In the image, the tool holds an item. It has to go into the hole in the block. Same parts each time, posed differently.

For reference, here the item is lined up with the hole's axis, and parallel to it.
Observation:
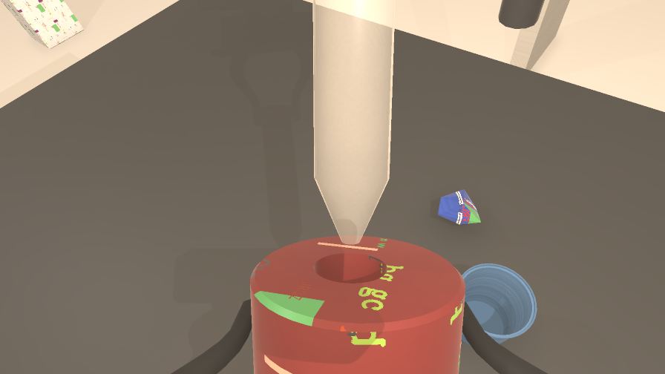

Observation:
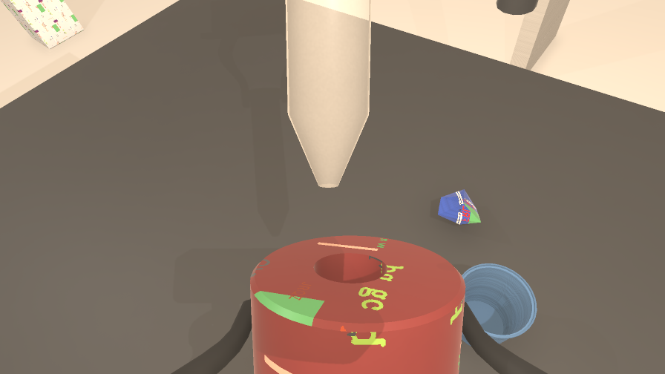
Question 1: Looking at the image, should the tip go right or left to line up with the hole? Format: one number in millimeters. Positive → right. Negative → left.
7

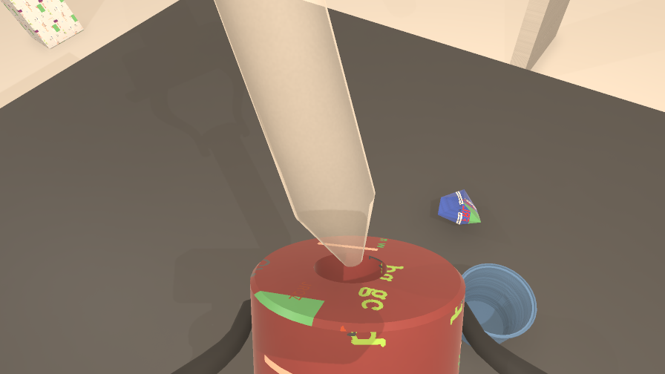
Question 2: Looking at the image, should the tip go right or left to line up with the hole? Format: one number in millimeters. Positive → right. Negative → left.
-1

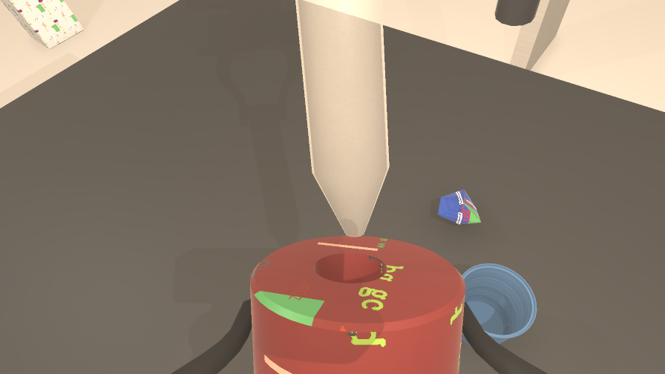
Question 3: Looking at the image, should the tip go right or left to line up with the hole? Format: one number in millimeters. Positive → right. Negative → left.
-1

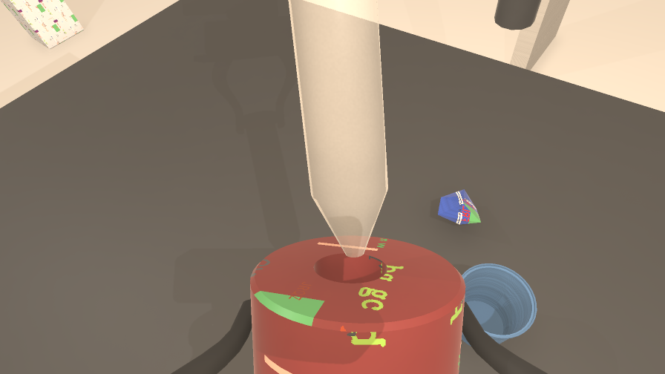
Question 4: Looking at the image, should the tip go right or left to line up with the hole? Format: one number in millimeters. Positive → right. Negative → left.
-1

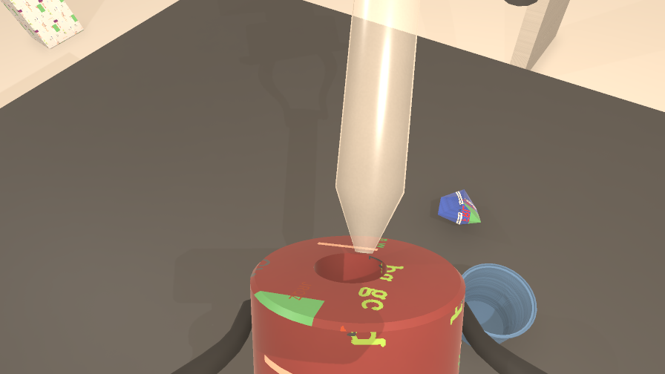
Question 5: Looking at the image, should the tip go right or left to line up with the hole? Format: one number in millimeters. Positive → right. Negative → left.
-4

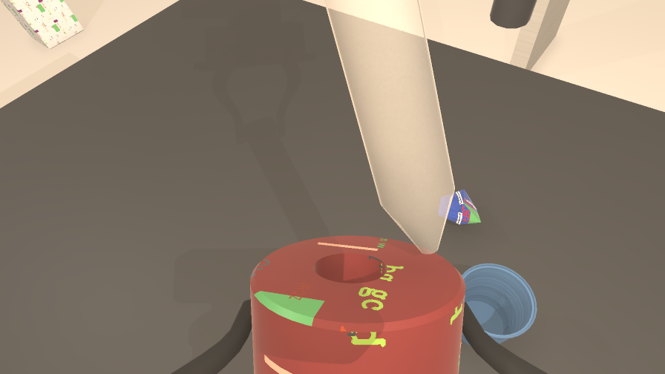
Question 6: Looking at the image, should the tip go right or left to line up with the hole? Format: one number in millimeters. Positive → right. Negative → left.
-25

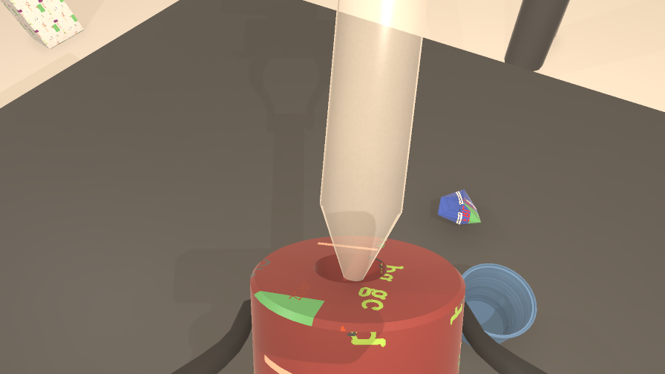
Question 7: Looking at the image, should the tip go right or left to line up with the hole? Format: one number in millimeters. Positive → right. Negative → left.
-1
